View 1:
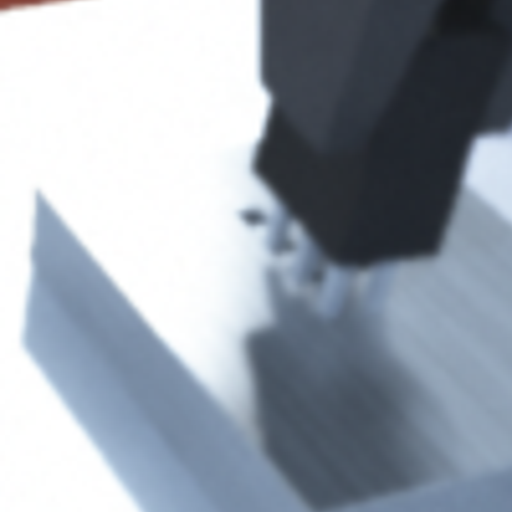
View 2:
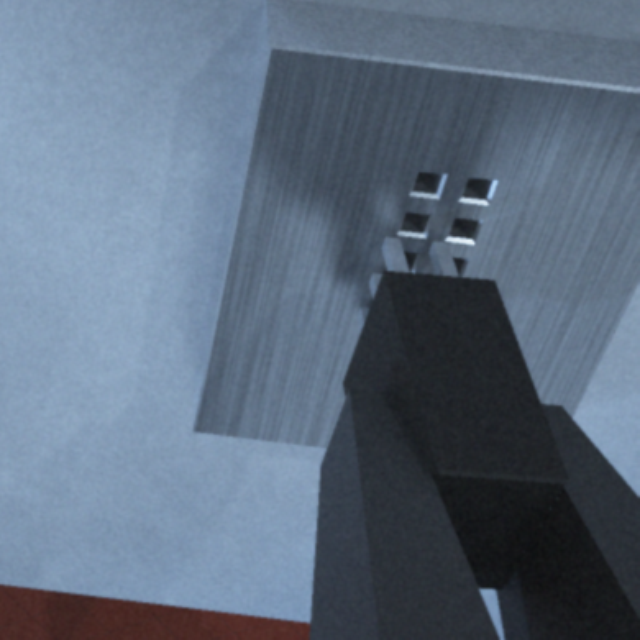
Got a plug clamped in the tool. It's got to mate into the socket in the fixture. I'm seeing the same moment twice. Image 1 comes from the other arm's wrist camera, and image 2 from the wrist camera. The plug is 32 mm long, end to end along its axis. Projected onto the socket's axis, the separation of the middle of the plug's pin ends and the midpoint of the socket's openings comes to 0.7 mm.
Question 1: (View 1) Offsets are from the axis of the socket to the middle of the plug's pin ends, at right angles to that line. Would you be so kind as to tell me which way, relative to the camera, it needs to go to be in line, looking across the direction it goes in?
Away from the camera
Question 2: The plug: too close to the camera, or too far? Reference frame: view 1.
Too close
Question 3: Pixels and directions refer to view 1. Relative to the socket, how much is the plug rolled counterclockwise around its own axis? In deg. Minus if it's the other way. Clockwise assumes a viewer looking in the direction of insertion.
-1
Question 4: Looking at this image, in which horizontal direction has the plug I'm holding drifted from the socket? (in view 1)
To the right.
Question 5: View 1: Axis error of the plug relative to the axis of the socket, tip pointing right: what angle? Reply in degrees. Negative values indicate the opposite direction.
-6
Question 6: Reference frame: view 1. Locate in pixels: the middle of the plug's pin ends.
[321, 277]
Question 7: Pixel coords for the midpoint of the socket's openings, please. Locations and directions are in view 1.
[302, 239]
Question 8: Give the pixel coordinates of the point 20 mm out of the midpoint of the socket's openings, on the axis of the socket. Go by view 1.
[331, 66]
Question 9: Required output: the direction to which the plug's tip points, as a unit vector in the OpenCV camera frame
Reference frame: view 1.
[-0.13, 0.87, 0.48]
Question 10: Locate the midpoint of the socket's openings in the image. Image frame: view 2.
[439, 227]
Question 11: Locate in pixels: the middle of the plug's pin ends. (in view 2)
[400, 281]
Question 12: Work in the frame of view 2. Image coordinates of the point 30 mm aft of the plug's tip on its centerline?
[466, 515]
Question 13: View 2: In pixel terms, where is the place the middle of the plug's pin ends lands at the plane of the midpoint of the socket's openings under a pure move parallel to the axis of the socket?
[400, 276]
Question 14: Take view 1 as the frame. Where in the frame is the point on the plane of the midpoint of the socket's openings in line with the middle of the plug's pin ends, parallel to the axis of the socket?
[320, 283]
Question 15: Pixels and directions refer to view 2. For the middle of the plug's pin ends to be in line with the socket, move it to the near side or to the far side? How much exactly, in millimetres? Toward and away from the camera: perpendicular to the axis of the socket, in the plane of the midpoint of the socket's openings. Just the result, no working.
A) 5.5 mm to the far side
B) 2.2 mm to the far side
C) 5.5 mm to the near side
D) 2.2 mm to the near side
C
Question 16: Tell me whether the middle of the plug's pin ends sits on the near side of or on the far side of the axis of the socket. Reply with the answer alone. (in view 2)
Far side
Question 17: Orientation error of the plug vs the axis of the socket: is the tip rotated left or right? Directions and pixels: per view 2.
Left
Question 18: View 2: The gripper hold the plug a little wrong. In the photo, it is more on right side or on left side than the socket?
Left side
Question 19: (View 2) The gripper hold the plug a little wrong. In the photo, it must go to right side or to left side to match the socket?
Right side
